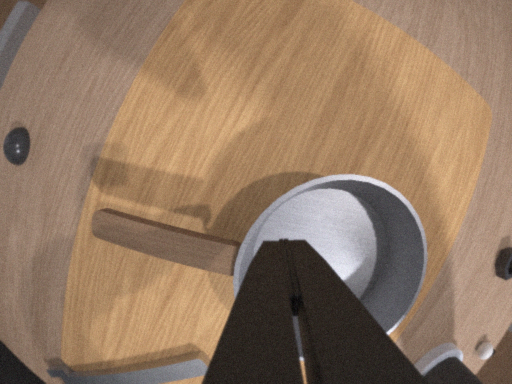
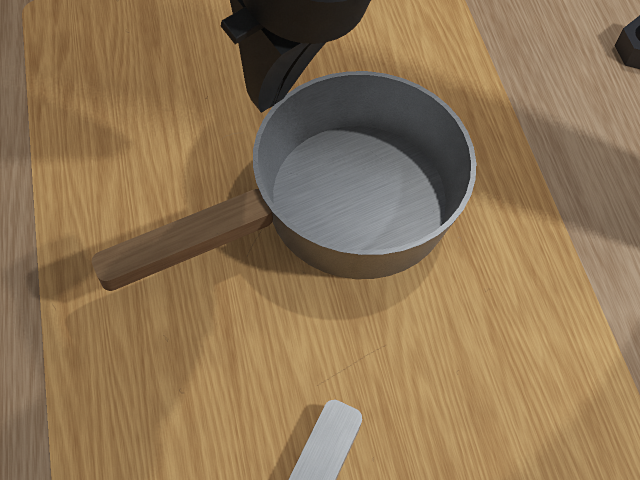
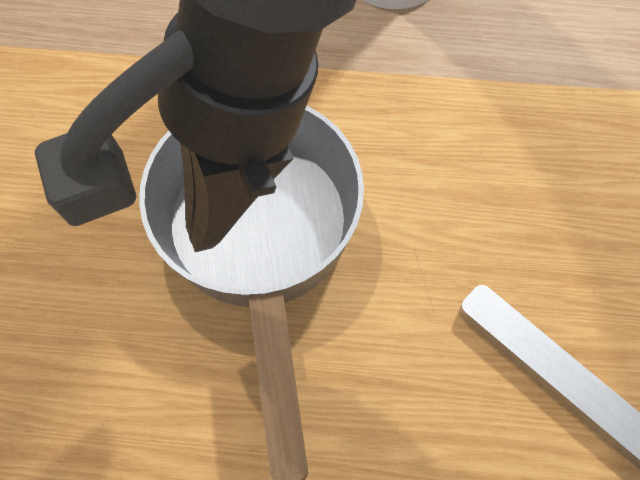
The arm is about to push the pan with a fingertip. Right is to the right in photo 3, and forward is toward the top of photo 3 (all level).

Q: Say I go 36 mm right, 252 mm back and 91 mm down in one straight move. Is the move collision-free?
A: Yes
